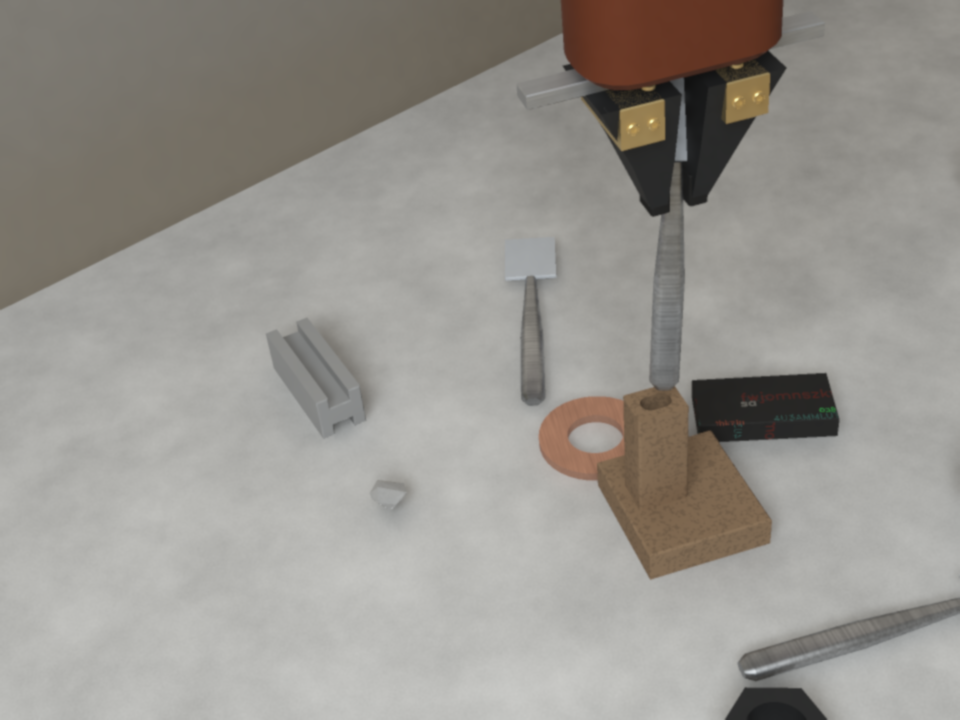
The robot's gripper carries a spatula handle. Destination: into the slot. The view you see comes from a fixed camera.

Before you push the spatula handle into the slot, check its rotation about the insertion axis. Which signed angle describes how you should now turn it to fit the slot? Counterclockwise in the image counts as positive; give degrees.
+19°
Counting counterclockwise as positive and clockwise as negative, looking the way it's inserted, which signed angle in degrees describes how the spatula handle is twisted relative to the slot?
-19°
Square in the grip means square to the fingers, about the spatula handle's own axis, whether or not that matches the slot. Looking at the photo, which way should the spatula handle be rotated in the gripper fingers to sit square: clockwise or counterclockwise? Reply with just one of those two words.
counterclockwise
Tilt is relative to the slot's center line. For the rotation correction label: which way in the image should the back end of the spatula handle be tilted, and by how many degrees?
Left, 2°
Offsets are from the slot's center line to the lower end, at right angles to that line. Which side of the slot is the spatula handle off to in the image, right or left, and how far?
Right, 3.5 mm
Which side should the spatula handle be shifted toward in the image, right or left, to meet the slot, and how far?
Left, 3.5 mm
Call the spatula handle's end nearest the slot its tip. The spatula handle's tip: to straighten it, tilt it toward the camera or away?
Away, by 4°.
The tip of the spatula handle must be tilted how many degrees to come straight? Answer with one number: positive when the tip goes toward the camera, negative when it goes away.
-4°
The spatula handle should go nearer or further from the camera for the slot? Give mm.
Further, 2.0 mm.
